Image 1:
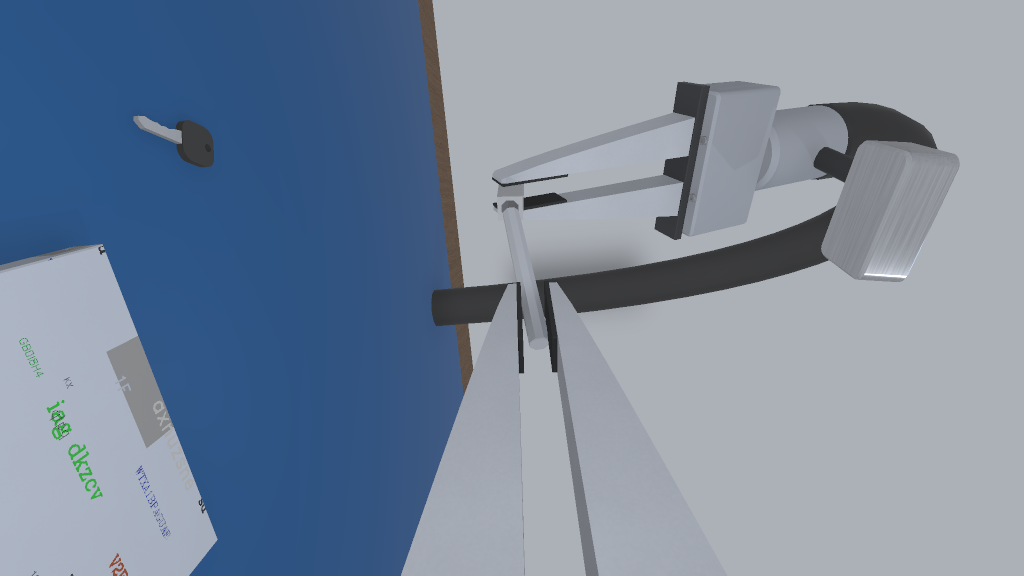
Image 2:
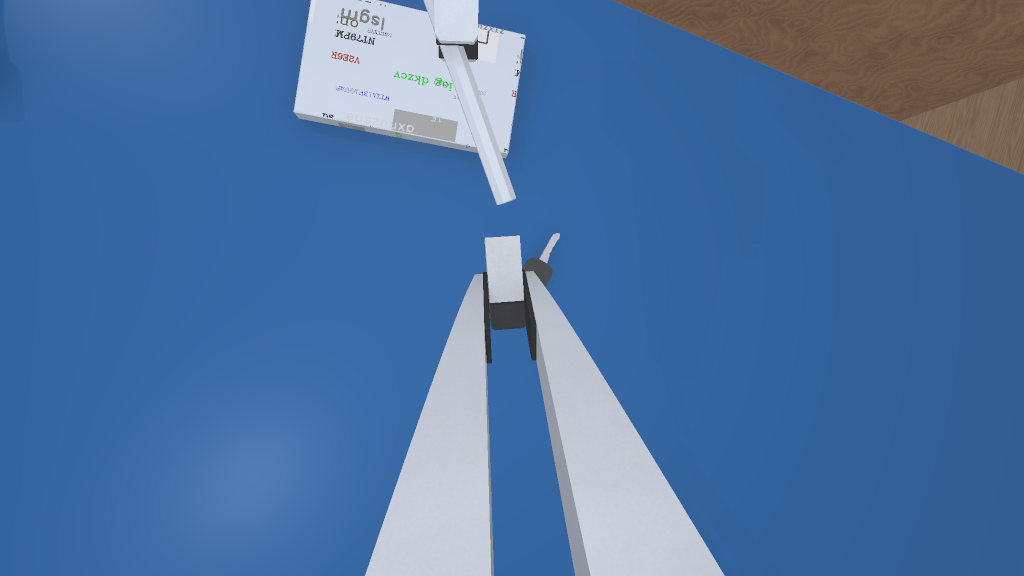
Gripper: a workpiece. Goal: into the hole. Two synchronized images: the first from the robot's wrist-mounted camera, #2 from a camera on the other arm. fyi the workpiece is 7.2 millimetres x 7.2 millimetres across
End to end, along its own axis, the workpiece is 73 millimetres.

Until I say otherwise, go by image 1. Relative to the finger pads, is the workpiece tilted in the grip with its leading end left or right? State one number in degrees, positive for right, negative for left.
-7
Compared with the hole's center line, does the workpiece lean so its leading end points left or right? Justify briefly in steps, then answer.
Leading end at (510,213)
50 mm back along its center line: (528,295)
If it were straight, that would be at (506,266)
The difference has a component of 25.3 px right
At about 2.67 px/mm, that's 25.3 / 2.67 = 9.5 mm
Its tail end leans asin(9.5 / 50) = 11° that way, so its leading end points left
Answer: left
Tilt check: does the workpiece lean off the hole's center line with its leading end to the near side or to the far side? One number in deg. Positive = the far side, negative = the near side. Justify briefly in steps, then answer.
If it were straight, the workpiece would be seen about 23° from end-on
It's seen about 39° from end-on
Its tail end leans 39 - 23 = 16° to the far side, so its leading end points to the near side
Answer: -16
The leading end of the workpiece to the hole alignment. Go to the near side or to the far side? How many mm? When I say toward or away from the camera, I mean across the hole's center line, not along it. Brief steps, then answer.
Image 1: leading end at (510,213), hole at (510,208)
Image 2: leading end at (506,202), hole at (501,238)
Let g be the gap along the axis, d the offset away from image 1's camera, and s the offset to the right in image 1
s ≈ 0.5 mm
In image 1 it looks 2.1 mm out along the axis: 0.37 g + 0.93 d = 2.1
In image 2 it looks 12.7 mm out along the axis: 1.0 g + 0.07 s = 12.7
Solving: g = 12.7 mm, d = -2.8 mm
Answer: far side, 2.8 mm
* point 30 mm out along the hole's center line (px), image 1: (507,235)
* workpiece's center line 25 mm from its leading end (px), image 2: (482,133)
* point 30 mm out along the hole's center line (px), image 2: (495,154)
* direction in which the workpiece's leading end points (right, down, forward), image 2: [0.34, 0.92, 0.21]
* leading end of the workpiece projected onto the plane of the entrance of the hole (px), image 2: (509,237)
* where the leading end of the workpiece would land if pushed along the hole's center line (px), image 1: (511,203)
